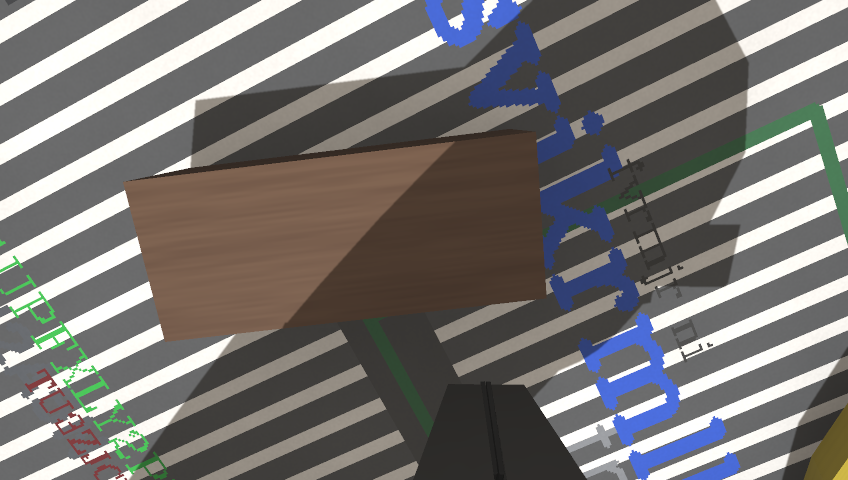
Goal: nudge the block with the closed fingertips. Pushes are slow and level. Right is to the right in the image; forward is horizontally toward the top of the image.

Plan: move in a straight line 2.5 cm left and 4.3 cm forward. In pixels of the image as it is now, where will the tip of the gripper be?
(358, 193)

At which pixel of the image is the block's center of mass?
(351, 226)

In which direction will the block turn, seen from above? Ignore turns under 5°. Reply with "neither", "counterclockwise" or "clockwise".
counterclockwise
